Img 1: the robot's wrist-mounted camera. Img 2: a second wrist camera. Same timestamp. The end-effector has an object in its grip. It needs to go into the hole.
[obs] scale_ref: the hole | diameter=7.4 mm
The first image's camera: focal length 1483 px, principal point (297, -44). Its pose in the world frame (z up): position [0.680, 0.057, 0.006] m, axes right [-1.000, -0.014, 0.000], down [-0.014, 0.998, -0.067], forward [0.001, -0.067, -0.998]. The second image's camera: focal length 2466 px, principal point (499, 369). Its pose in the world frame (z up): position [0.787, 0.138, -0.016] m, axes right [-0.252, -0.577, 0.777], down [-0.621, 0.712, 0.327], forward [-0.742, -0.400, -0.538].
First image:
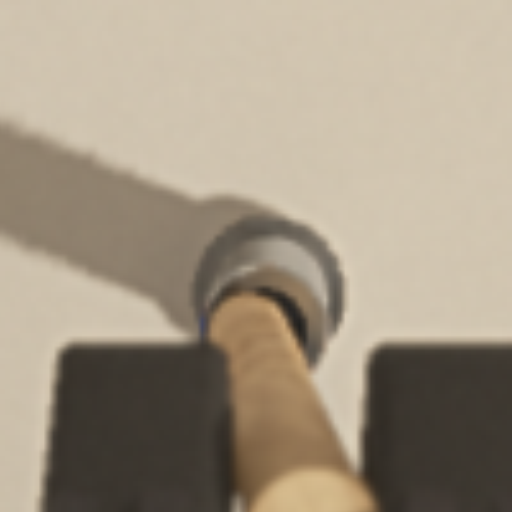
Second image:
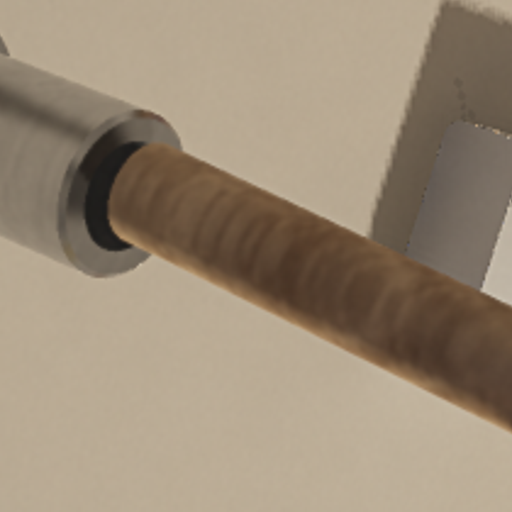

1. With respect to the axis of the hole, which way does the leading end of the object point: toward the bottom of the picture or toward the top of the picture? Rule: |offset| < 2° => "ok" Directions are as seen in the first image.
ok
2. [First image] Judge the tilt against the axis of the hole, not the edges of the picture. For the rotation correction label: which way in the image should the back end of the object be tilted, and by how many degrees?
Left, 5°
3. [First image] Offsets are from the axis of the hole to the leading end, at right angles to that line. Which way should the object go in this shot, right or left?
It should go right.
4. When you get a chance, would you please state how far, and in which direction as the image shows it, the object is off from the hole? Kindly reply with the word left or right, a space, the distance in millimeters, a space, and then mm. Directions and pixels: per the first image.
left 1 mm
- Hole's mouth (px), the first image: (264, 330)
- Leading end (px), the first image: (247, 334)
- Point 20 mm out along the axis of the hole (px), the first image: (258, 381)
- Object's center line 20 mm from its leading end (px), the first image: (265, 388)
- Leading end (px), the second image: (145, 191)
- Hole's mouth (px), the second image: (127, 196)
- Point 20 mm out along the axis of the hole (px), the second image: (360, 293)
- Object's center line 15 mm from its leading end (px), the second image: (326, 279)
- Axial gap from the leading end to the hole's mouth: 2 mm
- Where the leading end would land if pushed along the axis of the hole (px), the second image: (119, 181)
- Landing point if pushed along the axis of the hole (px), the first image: (248, 329)
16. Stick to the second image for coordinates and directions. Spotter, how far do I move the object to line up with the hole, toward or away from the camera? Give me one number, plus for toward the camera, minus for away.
-1 mm
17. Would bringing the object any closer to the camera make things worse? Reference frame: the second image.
Yes
